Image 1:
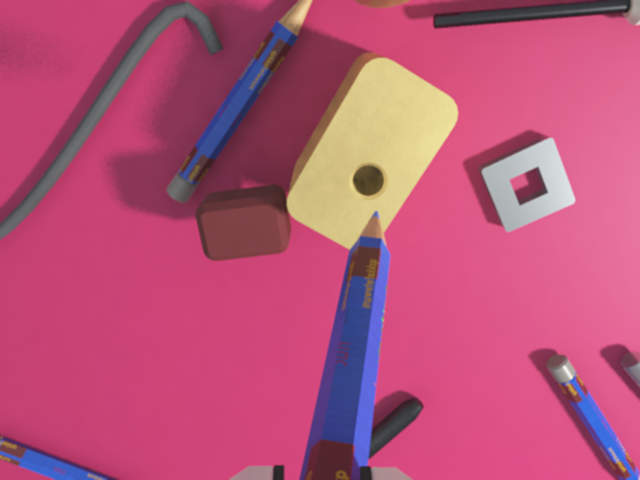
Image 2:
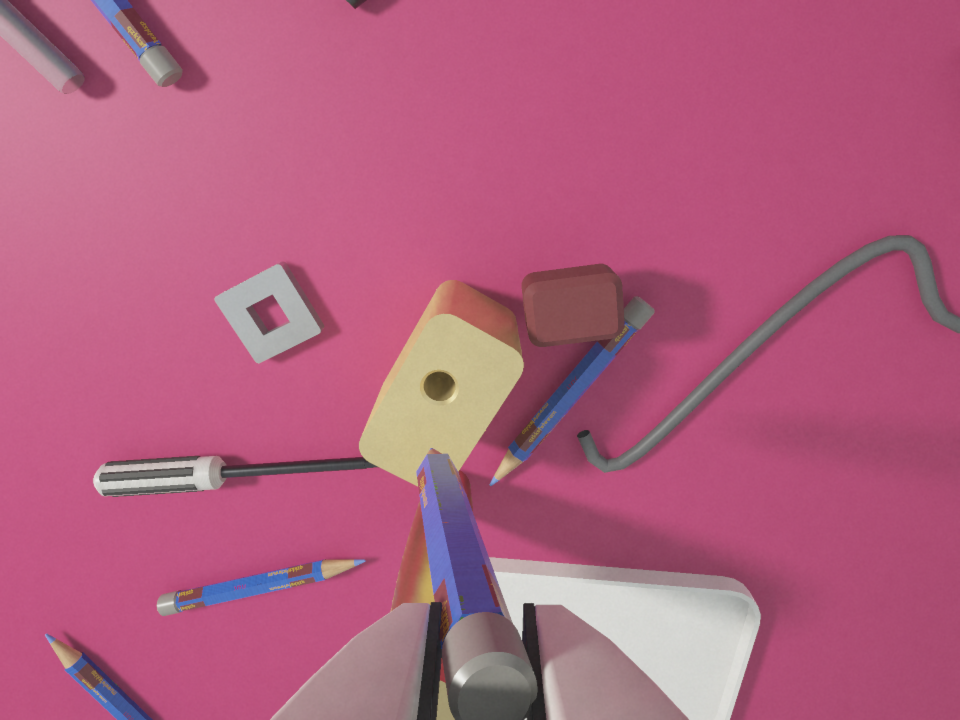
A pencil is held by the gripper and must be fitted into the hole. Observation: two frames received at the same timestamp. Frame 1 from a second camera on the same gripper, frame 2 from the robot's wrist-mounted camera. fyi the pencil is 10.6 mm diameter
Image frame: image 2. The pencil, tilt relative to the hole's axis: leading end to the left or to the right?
left
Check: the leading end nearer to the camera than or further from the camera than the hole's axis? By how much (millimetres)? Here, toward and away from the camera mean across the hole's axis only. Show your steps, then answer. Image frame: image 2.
Image 2: leading end at (431, 449), hole at (439, 387)
Image 1: leading end at (376, 212), hole at (368, 181)
Let g be the gap along the axis, d the offset away from image 2's camera, and s the offset to the right in image 2
s ≈ 1.0 mm
In image 2 it looks 17.8 mm out along the axis: 0.39 g + 0.92 d - 0.01 s = 17.8
In image 1 it looks 9.1 mm out along the axis: 0.26 g - 0.86 d - 0.45 s = 9.1
Solving: g = 41.9 mm, d = 1.6 mm
Answer: 1.6 mm further
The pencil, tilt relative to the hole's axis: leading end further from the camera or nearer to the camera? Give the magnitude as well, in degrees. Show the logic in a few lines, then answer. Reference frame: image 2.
Leading end at (431, 449)
50 mm back along its center line: (448, 515)
If it were straight, that would be at (411, 564)
The difference has a component of 49.3 px nearer to the camera
At about 4.03 px/mm, that's 49.3 / 4.03 = 12.2 mm
Its rear end leans asin(12.2 / 50) = 14° that way, so its leading end points further from the camera
Answer: 14° further
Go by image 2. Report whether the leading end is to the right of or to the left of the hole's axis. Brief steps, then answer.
Leading end at (431, 449), hole at (439, 387)
Gap along the axis ≈ 41.7 mm
Pushed straight in, it lands at (441, 392)
Its miss has a component of 3.0 px to the right
Scale that way ≈ 2.87 px/mm
Offset = 3.0 / 2.87 = 1.0 mm
Answer: right
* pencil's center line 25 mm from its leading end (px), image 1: (368, 262)
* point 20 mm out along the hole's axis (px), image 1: (372, 196)
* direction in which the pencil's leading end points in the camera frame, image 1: [0.16, -0.54, 0.83]
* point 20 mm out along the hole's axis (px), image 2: (434, 412)
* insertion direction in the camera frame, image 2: [0.01, -0.35, 0.94]
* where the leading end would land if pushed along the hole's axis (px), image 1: (366, 177)
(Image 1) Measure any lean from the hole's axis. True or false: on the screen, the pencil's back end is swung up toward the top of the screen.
False
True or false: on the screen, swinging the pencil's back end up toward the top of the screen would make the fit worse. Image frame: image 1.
False
